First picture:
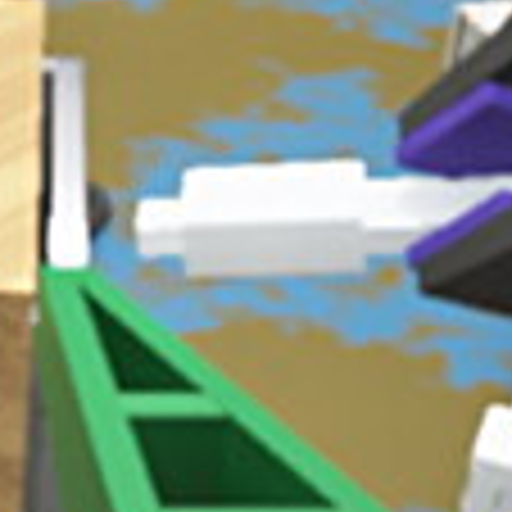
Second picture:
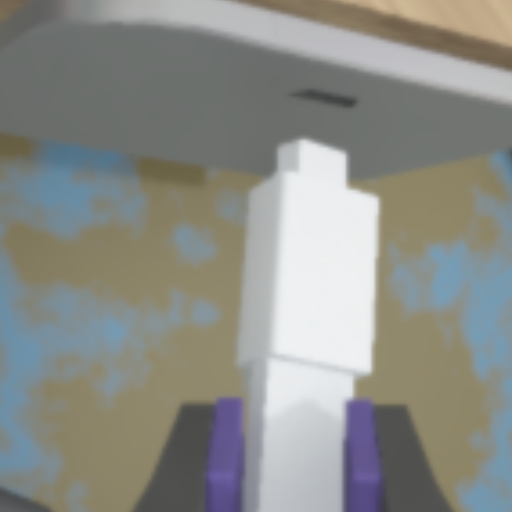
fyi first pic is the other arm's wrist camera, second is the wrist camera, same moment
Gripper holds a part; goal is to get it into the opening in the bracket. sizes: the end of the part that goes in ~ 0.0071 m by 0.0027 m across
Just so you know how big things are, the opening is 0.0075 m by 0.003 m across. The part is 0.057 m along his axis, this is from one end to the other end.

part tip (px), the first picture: (140, 226)
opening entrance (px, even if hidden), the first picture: (78, 232)
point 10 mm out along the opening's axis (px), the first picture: (172, 237)
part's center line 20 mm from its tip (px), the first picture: (339, 218)
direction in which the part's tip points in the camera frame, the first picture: [-0.95, 0.04, 0.30]
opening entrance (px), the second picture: (327, 98)
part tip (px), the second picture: (316, 150)
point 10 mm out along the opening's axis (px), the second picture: (322, 194)
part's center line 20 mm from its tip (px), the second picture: (304, 345)
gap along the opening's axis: 6.3 mm
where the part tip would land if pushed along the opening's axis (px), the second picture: (319, 88)
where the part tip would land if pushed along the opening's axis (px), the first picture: (79, 223)

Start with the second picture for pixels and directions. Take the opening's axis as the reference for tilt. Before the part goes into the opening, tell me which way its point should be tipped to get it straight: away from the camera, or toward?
Toward

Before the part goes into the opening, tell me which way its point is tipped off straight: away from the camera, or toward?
Away

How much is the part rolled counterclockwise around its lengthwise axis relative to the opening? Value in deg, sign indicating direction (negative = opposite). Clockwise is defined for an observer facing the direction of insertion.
1

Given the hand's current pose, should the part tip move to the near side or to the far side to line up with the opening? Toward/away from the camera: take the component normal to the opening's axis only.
far side

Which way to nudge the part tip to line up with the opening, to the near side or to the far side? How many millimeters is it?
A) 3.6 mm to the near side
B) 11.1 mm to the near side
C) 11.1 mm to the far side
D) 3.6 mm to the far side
D
